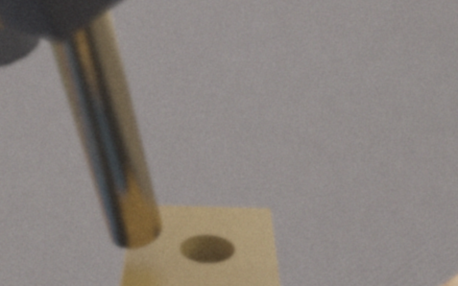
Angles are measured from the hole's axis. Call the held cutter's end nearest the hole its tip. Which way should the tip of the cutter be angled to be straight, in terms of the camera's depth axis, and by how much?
Toward the camera, 14.6°
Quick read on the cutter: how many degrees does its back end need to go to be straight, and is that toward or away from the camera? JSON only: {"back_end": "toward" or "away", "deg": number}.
{"back_end": "away", "deg": 14.6}
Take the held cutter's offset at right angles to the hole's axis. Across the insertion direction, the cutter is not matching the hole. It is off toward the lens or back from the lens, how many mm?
Toward the lens, 0.9 mm.
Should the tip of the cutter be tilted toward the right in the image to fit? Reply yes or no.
no
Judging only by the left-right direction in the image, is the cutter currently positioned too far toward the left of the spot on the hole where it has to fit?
Yes
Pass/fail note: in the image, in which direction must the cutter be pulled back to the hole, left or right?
Right
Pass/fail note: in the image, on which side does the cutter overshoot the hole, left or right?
Left
